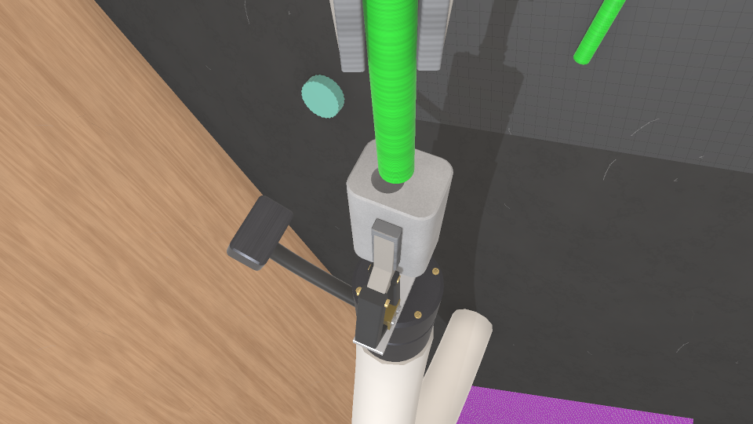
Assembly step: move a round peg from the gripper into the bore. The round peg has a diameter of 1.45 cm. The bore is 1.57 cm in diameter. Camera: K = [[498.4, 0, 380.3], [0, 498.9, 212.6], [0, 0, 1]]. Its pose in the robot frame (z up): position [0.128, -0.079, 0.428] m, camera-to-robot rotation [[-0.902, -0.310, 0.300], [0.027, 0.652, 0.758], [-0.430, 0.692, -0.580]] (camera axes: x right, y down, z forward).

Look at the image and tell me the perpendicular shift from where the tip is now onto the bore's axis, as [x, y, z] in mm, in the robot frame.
[8.2, -2.8, -10.3]
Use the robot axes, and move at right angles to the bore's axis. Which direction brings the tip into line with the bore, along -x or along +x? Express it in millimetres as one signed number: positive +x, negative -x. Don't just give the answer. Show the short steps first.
Move right ≈ -3.5 mm, along [-0.92, 0.03, -0.40]
Move farther from the camera ≈ 13.0 mm, along [0.38, -0.21, -0.90]
x: -3.5 × -0.92 + 13.0 × 0.38 = 8.2 mm
Answer: +8.2
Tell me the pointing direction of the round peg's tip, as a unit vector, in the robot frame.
[0.08, 0.98, -0.21]
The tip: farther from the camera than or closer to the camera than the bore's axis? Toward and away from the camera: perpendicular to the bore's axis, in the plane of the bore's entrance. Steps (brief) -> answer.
Tip at (396, 169), bore at (387, 178)
Gap along the axis ≈ 27.1 mm
Pushed straight in, it lands at (395, 203)
Its miss has a component of 24.4 px closer to the camera
Scale that way ≈ 1.88 px/mm
Offset = 24.4 / 1.88 = 13.0 mm
Answer: Closer
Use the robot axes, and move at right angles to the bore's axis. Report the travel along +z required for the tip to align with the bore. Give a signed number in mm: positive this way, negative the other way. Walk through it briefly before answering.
Move right ≈ -3.5 mm, along [-0.92, 0.03, -0.40]
Move farther from the camera ≈ 13.0 mm, along [0.38, -0.21, -0.90]
z: -3.5 × -0.4 + 13.0 × -0.9 = -10.3 mm
Answer: -10.3
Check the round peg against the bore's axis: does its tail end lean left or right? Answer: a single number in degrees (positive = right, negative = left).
-2
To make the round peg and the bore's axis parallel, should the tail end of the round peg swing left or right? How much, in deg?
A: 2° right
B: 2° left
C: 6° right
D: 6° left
A
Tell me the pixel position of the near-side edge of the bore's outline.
(387, 193)
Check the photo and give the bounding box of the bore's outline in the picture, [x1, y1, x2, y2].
[371, 164, 404, 193]
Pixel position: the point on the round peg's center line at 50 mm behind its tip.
(393, 82)
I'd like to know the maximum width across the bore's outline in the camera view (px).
34 px
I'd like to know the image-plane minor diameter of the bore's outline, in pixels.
29 px
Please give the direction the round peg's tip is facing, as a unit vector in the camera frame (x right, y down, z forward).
[0.05, 0.47, 0.88]
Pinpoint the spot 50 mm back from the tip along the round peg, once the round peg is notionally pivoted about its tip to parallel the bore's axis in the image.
(400, 81)
